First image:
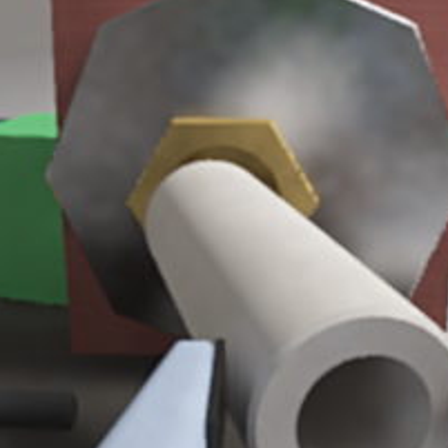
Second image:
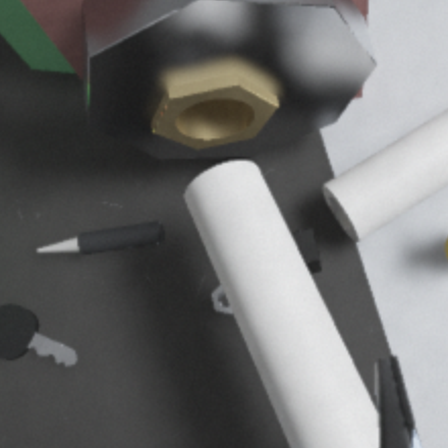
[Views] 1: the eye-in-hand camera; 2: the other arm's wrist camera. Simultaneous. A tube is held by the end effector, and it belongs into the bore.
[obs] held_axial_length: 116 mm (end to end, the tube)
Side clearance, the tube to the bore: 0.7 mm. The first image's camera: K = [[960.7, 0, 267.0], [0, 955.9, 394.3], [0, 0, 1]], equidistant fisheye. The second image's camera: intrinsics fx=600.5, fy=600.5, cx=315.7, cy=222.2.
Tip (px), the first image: (208, 223)
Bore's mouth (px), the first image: (222, 202)
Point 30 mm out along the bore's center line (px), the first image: (215, 234)
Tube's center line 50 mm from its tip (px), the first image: (253, 279)
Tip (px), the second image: (222, 184)
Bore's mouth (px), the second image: (216, 119)
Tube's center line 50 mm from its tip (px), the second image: (274, 300)
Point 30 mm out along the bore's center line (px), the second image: (228, 187)
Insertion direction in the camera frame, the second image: [-0.21, -0.93, 0.31]
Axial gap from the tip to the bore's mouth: 29.3 mm
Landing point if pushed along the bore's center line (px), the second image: (210, 117)
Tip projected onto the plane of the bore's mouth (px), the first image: (215, 194)
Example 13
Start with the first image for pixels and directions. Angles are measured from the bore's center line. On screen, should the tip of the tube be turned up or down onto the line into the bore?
up
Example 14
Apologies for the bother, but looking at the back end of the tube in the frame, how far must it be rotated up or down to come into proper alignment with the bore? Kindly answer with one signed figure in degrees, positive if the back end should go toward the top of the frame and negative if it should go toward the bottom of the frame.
-2.8°
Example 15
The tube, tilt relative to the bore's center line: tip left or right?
Left
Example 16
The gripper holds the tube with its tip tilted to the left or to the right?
The tip is tilted to the left.
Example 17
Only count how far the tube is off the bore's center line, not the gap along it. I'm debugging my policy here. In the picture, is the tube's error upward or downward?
Upward
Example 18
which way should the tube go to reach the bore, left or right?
right
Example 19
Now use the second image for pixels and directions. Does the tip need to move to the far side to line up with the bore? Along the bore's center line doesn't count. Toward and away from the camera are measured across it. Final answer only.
Yes
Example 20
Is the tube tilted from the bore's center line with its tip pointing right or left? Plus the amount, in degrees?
Left, 13.0°
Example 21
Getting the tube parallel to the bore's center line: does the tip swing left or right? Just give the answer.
Right
